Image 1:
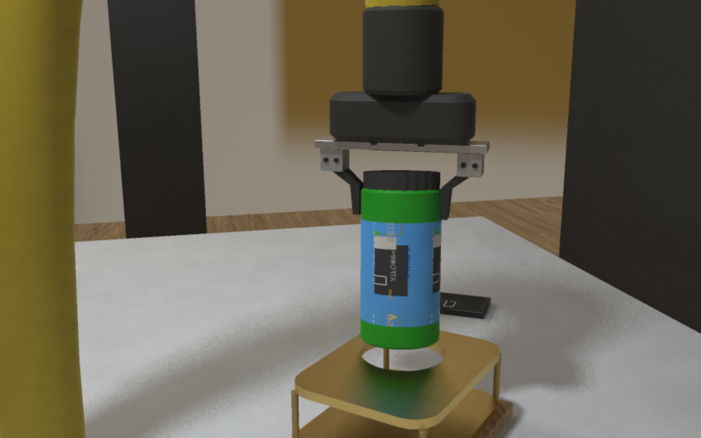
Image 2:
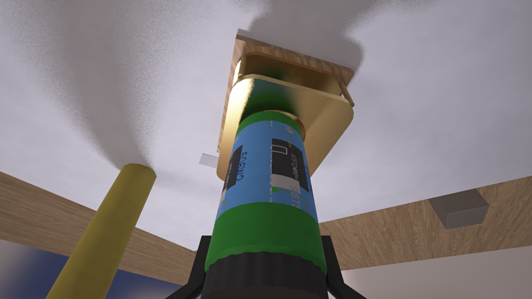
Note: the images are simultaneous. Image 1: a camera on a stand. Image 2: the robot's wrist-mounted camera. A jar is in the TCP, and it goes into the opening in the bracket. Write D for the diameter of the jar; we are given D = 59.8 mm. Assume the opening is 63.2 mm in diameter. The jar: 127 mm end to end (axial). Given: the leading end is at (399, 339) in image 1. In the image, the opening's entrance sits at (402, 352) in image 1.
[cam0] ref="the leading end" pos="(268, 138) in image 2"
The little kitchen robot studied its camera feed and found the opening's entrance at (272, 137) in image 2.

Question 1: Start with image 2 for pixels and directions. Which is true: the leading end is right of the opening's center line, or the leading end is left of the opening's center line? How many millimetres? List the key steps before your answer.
Leading end at (268, 138), opening at (272, 137)
Gap along the axis ≈ 8.1 mm
Pushed straight in, it lands at (268, 132)
Its miss has a component of 3.6 px left
Scale that way ≈ 1.06 px/mm
Offset = 3.6 / 1.06 = 3.4 mm
So: Left, 3.4 mm
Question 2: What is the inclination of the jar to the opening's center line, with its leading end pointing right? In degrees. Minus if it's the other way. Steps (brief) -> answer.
Leading end at (268, 138)
50 mm back along its center line: (267, 179)
If it were straight, that would be at (269, 184)
The difference has a component of 1.5 px left
At about 1.36 px/mm, that's 1.5 / 1.36 = 1.1 mm
Its rear end leans asin(1.1 / 50) = 1° that way, so its leading end points right
So: 1
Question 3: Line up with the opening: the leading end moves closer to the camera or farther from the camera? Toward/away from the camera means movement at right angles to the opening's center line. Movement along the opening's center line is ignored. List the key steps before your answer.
Image 2: leading end at (268, 138), opening at (272, 137)
Image 1: leading end at (399, 339), opening at (402, 352)
Let g be the gap along the axis, d the offset away from image 2's camera, and s the offset to the right in image 2
s ≈ -3.4 mm
In image 2 it looks 1.4 mm out along the axis: 0.68 g + 0.73 d + 0.01 s = 1.4
In image 1 it looks 9.9 mm out along the axis: 0.91 g - 0.4 d - 0.07 s = 9.9
Solving: g = 8.1 mm, d = -5.6 mm
So: Farther
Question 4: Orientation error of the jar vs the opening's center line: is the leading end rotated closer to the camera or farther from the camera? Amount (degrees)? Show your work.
Leading end at (268, 138)
50 mm back along its center line: (267, 179)
If it were straight, that would be at (269, 184)
The difference has a component of 4.9 px closer to the camera
At about 0.78 px/mm, that's 4.9 / 0.78 = 6.3 mm
Its rear end leans asin(6.3 / 50) = 7° that way, so its leading end points farther from the camera
So: Farther, 7°
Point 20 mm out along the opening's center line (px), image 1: (403, 327)
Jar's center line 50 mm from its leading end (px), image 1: (400, 274)
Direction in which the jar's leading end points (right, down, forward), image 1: [0.00, 0.99, 0.11]
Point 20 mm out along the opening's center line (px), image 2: (273, 152)
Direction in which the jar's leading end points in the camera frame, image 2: [0.03, -0.63, 0.77]
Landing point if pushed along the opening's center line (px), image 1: (399, 349)
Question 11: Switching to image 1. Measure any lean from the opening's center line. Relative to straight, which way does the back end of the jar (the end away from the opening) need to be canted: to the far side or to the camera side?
Camera side
